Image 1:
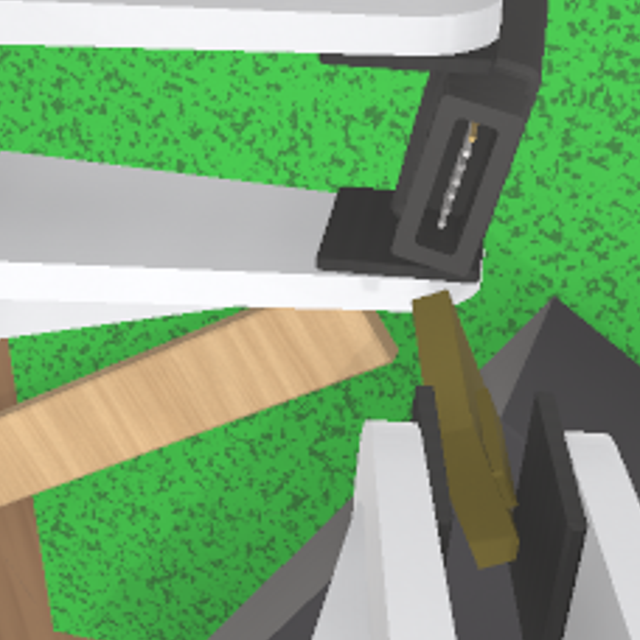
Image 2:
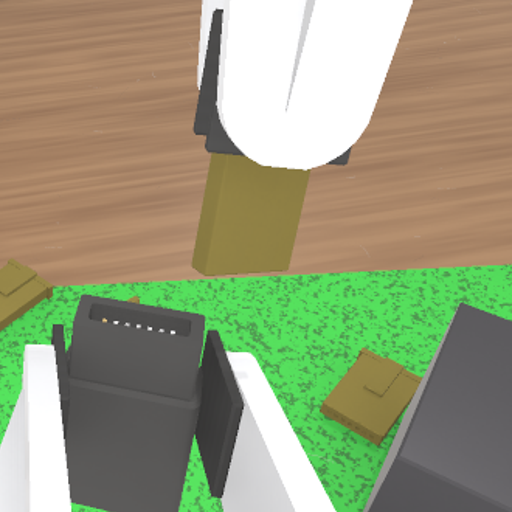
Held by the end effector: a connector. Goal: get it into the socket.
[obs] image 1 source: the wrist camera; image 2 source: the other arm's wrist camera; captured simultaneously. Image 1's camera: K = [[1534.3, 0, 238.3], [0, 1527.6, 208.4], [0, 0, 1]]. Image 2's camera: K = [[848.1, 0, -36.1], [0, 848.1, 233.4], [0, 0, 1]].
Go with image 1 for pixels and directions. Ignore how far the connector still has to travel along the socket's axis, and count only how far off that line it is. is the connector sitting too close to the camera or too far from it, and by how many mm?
too far from the camera, 15.8 mm
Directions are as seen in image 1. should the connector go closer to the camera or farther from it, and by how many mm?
closer to the camera, 15.8 mm
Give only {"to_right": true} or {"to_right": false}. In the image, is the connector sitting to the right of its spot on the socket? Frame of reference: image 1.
{"to_right": true}
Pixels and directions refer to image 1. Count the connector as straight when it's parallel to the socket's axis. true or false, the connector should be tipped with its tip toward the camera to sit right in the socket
false
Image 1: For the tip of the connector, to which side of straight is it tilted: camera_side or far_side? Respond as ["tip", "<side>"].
["tip", "camera_side"]
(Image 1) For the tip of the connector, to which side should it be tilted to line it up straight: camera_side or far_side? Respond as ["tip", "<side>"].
["tip", "far_side"]
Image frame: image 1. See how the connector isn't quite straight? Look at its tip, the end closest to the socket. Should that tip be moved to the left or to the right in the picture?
Right
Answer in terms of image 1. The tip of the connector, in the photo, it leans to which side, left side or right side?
left
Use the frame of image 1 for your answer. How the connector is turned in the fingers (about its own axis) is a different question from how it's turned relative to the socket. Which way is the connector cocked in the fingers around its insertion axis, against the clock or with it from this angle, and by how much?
Against the clock, 24°
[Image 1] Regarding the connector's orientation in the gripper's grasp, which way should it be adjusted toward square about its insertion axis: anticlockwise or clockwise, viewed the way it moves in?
Clockwise
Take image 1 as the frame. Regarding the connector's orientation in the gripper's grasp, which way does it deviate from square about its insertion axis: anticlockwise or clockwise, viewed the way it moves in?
Anticlockwise
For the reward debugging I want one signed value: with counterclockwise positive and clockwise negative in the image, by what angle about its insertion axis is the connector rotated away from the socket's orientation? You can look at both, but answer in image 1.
34°
